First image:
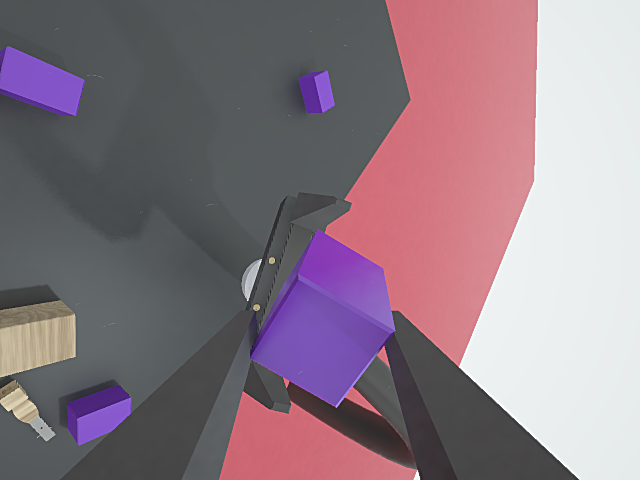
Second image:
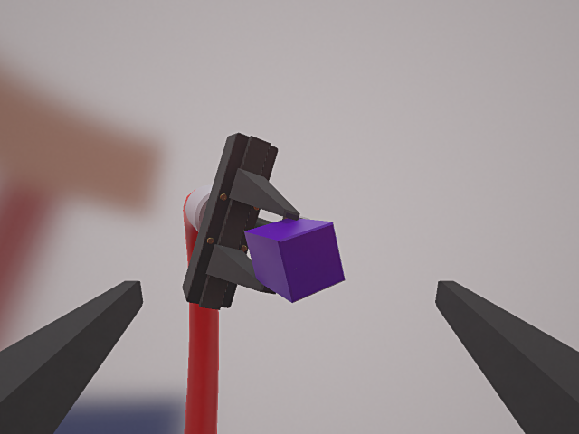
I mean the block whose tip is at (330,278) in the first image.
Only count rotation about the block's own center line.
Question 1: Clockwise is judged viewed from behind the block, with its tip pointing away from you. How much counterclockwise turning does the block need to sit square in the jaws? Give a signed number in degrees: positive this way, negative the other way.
30
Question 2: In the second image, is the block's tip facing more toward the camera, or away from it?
toward
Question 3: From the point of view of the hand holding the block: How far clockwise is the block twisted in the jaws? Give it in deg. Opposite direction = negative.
30
